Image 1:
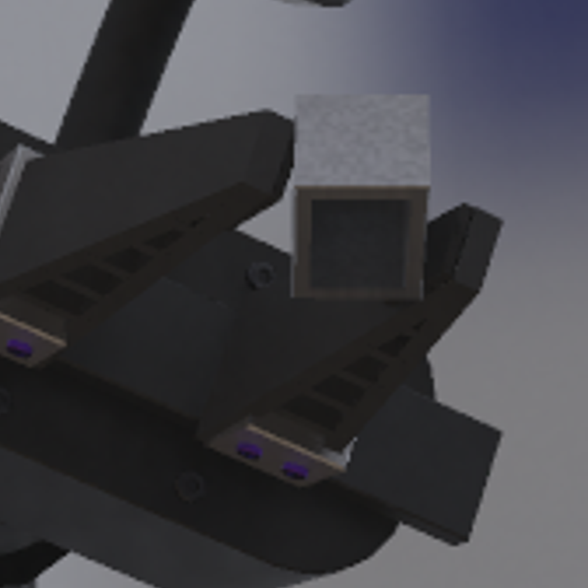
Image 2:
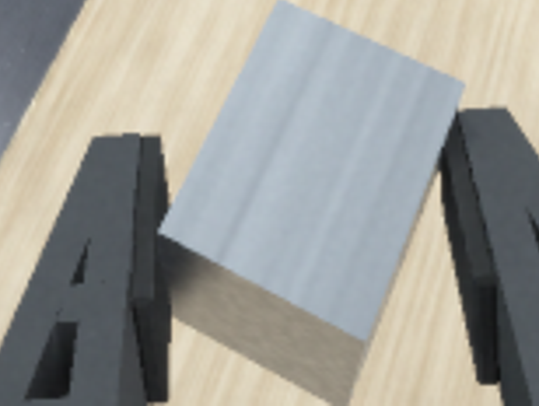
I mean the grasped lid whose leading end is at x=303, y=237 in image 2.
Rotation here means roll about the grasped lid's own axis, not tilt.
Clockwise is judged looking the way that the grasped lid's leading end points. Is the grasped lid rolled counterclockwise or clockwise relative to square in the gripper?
Clockwise
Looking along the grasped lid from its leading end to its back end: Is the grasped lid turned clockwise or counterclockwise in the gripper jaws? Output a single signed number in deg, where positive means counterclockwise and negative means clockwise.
29
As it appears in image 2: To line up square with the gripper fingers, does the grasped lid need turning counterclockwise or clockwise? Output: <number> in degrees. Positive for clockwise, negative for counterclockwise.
-29
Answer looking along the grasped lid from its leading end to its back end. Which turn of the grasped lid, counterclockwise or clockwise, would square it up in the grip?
Clockwise
